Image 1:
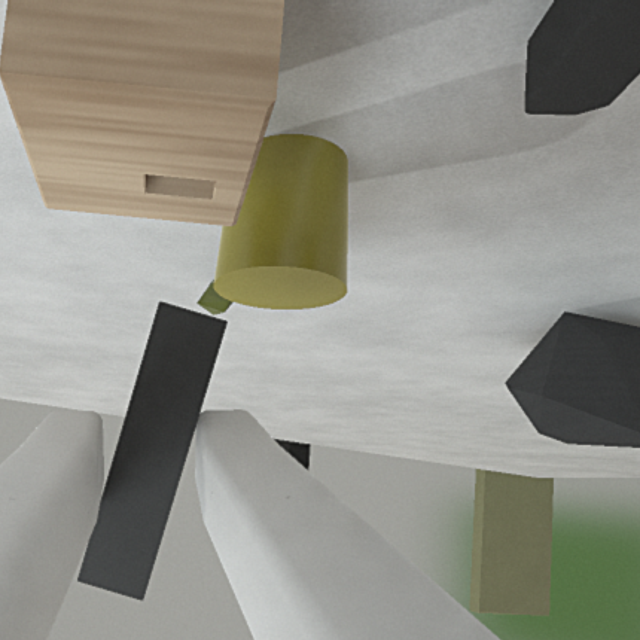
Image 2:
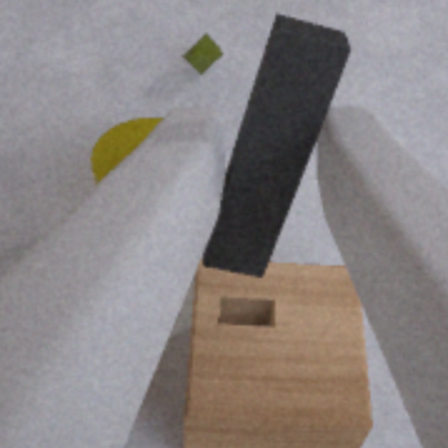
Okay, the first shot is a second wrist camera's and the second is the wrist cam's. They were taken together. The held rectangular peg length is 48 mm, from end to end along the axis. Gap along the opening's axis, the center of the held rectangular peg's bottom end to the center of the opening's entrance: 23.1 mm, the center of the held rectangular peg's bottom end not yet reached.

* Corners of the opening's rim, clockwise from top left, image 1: (145, 175), (216, 181), (212, 200), (145, 194)
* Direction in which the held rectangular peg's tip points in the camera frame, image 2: [-0.29, 0.83, 0.47]
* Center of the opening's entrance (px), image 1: (179, 188)

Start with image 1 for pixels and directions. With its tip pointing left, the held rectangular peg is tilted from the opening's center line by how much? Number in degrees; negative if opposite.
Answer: -11
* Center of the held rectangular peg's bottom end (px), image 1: (193, 312)

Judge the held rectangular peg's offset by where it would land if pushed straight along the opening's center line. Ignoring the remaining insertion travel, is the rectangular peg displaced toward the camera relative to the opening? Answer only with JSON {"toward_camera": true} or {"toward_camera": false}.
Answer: {"toward_camera": true}

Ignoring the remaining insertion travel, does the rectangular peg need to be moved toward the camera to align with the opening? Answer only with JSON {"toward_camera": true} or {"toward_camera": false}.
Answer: {"toward_camera": false}
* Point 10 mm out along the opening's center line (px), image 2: (249, 285)
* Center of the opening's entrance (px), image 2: (246, 311)
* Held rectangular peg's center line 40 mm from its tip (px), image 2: (297, 75)
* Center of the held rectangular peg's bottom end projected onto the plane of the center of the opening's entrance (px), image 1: (205, 179)
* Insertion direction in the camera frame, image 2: [-0.10, 0.75, 0.65]
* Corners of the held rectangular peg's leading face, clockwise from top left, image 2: (203, 243), (261, 255), (262, 279), (201, 267)

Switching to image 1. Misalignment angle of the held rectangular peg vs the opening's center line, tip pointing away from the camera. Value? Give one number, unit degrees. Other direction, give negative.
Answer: -11

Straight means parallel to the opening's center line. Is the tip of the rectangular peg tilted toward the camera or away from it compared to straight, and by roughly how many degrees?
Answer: Toward the camera, 11°
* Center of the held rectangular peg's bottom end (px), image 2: (232, 261)
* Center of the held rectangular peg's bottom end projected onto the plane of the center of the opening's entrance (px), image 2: (226, 325)
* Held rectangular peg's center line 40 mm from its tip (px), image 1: (124, 541)
